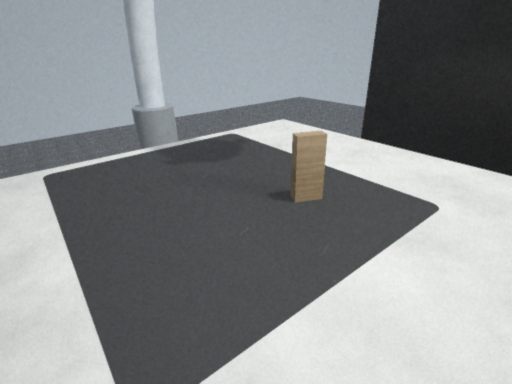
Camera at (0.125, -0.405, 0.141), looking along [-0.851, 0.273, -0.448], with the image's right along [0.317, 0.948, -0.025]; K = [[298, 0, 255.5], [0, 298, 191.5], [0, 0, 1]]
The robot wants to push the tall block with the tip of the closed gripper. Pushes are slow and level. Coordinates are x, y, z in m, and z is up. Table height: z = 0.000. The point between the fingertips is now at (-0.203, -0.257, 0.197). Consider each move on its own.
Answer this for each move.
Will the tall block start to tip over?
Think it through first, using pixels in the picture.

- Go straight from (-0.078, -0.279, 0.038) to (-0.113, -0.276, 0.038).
Center of mass: (307, 167)
Path: (323, 176) to (307, 162)
The push is 0.038 m up, and the edge of the base is 0.007 m past the center of mass.
Tipping takes table friction over about 0.2, and most tables have more.
Answer: Yes

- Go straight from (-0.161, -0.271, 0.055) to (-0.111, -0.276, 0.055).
Center of mass: (307, 167)
Path: (291, 131) to (309, 145)
The push is 0.055 m up, and the edge of the base is 0.007 m past the center of mass.
Tipping takes table friction over about 0.1, and most tables have more.
Answer: Yes
